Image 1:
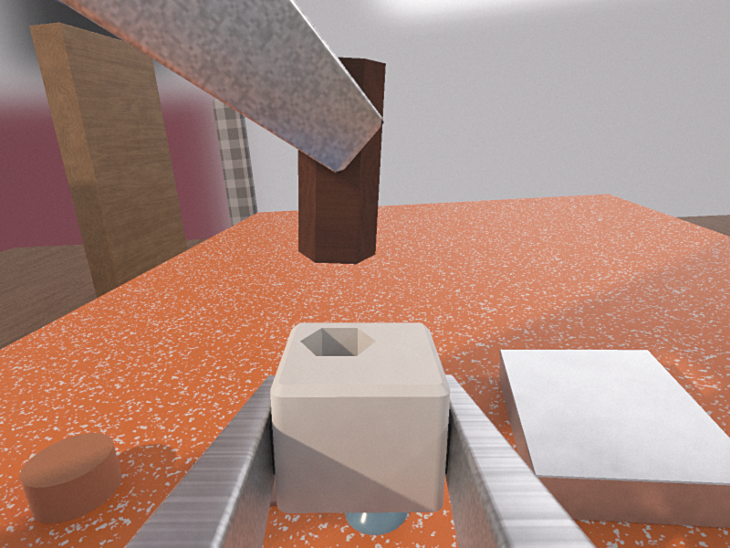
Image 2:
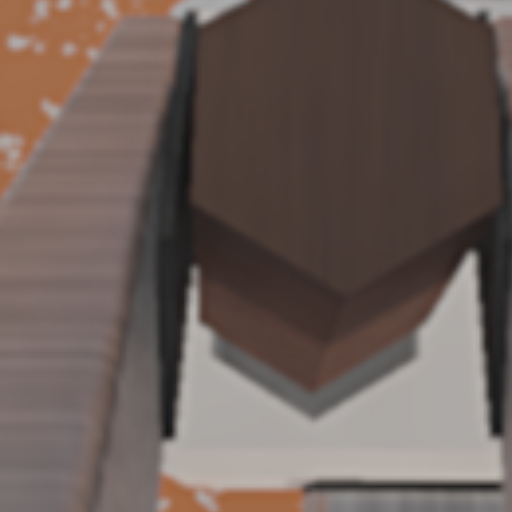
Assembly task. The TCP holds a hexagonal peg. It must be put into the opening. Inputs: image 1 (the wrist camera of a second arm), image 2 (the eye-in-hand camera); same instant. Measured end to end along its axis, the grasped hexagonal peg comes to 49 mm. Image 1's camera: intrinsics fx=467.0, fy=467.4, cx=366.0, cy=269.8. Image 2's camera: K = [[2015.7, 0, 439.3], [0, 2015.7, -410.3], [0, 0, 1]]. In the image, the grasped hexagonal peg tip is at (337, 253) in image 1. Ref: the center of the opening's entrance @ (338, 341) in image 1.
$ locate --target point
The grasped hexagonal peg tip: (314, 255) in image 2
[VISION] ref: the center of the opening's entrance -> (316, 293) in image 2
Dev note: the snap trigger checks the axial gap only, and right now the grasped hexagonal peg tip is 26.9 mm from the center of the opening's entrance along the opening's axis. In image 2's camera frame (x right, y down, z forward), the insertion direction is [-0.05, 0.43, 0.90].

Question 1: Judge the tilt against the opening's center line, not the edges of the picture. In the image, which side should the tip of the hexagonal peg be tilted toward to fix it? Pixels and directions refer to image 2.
Right

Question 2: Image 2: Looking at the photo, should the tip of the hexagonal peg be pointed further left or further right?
It should be pointed further right.

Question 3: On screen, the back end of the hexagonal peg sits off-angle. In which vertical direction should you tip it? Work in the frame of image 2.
Down

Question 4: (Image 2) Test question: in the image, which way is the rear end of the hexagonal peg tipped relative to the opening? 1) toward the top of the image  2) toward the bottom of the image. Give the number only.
1

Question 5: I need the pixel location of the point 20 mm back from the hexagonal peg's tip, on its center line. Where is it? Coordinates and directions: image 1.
(338, 181)

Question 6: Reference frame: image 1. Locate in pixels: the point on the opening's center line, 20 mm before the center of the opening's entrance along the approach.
(337, 276)

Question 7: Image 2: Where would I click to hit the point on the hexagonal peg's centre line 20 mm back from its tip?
(325, 207)

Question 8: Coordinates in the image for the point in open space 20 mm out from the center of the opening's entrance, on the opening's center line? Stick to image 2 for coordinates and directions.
(315, 266)

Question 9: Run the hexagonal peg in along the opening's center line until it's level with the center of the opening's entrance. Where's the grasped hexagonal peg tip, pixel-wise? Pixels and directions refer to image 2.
(316, 293)

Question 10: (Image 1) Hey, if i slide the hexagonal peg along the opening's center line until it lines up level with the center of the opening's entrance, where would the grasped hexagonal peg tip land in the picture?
(338, 340)

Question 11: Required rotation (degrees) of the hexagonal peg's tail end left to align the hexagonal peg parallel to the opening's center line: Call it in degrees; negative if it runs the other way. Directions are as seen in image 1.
2

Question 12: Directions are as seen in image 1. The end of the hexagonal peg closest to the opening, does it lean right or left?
It leans left.

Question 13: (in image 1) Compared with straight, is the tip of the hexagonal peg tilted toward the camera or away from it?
The tip is tilted 3° away from the camera.

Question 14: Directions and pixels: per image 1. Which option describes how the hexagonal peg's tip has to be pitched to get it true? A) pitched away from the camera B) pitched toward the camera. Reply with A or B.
B
